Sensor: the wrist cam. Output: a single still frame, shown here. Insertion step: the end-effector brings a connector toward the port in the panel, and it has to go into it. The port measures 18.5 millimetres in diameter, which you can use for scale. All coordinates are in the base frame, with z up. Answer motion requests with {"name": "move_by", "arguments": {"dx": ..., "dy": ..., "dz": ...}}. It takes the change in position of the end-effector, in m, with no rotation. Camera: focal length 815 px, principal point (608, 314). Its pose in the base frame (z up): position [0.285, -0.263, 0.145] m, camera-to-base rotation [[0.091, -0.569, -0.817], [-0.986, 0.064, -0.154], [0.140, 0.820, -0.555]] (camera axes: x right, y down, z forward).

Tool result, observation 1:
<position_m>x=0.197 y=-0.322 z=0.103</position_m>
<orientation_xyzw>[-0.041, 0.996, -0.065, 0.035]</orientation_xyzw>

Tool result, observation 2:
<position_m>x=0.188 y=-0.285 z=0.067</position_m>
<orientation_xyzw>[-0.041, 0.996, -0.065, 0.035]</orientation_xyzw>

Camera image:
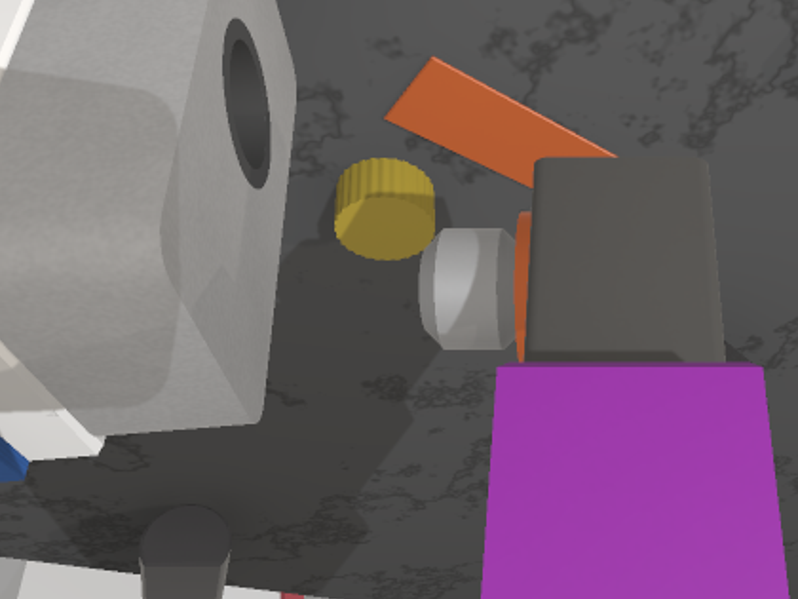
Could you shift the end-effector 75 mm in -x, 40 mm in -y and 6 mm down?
{"name": "move_by", "arguments": {"dx": -0.075, "dy": -0.040, "dz": -0.006}}
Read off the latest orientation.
[-0.041, 0.996, -0.065, 0.035]
